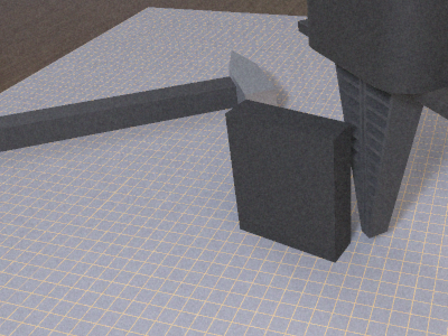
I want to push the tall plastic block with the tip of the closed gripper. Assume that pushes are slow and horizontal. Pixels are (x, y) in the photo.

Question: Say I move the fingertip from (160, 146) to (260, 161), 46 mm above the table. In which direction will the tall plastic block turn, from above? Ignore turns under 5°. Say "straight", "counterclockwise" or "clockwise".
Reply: straight
